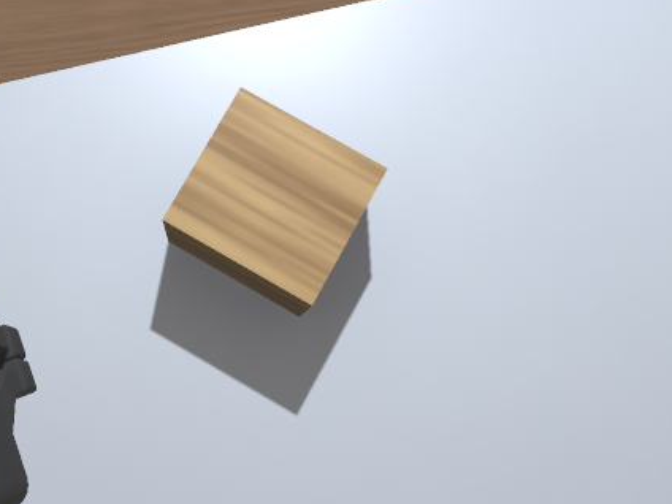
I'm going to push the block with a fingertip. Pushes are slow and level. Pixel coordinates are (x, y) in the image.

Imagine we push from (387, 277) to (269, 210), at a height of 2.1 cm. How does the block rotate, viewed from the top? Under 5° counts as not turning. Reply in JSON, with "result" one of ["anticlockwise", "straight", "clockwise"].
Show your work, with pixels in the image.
In the image, it goes mostly left.
The center of mass is at (271, 207).
The push's line passes through the center of mass.
Pushing left, through the center of mass, slides it with almost no turn.
Answer: {"result": "straight"}
